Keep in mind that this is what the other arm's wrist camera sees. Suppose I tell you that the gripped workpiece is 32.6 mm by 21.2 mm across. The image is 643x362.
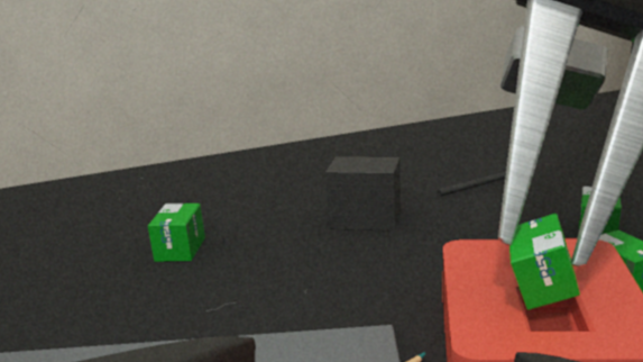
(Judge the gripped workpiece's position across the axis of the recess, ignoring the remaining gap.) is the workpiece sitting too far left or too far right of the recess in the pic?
too far left

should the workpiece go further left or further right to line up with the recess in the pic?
further right

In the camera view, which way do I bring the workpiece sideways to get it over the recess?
To the right

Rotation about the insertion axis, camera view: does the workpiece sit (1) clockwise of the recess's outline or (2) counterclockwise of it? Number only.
1

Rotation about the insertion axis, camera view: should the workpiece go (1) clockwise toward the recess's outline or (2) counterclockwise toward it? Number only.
2

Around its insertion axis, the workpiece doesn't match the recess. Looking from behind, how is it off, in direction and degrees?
Clockwise by 5°

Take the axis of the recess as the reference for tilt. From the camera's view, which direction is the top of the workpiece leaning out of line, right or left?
Left

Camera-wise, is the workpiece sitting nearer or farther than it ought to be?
farther

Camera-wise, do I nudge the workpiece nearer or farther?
nearer

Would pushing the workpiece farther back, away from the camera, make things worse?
Yes
